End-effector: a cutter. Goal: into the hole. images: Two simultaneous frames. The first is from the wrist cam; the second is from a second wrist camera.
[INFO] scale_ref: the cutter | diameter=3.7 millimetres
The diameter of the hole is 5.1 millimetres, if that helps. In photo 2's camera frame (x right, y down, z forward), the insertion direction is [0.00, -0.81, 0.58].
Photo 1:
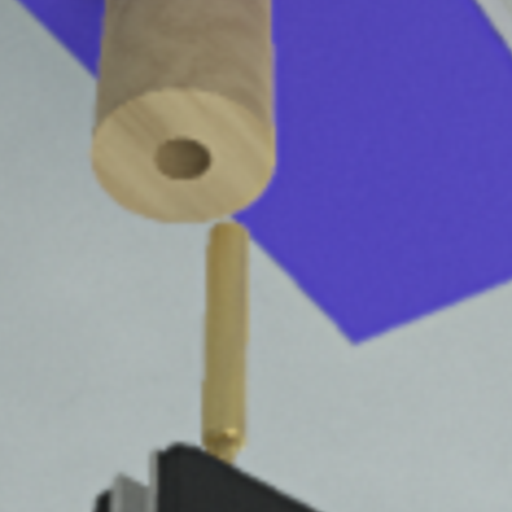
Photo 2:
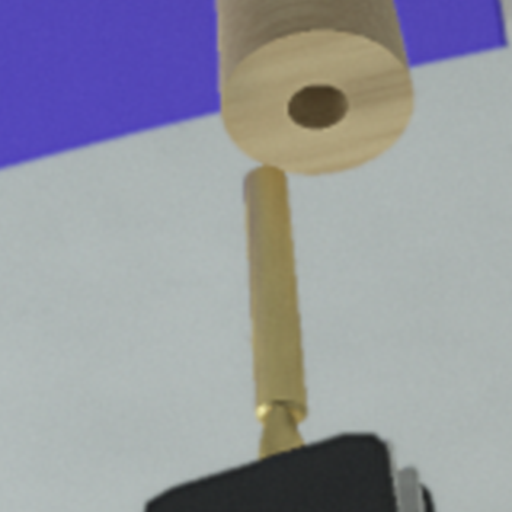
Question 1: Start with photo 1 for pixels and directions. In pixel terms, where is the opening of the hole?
[182, 159]
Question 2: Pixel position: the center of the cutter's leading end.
[228, 232]
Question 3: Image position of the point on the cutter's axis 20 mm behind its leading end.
[224, 412]
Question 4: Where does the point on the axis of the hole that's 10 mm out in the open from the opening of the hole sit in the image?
[180, 239]
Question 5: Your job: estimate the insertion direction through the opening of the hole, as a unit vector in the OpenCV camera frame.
[0.01, -0.84, 0.54]
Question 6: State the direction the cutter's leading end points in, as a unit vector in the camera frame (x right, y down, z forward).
[0.02, -0.84, 0.54]
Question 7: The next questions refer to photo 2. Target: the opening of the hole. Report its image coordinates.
[318, 107]
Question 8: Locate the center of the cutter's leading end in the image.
[265, 178]
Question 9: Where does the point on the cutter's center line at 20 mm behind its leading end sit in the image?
[279, 379]
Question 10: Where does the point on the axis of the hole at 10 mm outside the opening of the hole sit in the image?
[328, 193]
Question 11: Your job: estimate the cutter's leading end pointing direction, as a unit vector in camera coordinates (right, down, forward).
[-0.01, -0.81, 0.59]
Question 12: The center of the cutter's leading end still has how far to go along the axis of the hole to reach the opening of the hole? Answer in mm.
5.6 mm
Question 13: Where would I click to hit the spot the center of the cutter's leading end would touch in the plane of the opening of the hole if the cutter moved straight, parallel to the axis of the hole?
[261, 131]
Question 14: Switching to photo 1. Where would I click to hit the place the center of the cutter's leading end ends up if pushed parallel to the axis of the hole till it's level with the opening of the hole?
[228, 189]
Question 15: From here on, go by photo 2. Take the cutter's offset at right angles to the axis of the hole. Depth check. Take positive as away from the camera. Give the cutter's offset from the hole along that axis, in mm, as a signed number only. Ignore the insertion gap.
+2.2
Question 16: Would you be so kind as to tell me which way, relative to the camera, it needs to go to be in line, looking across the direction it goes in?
Toward the camera
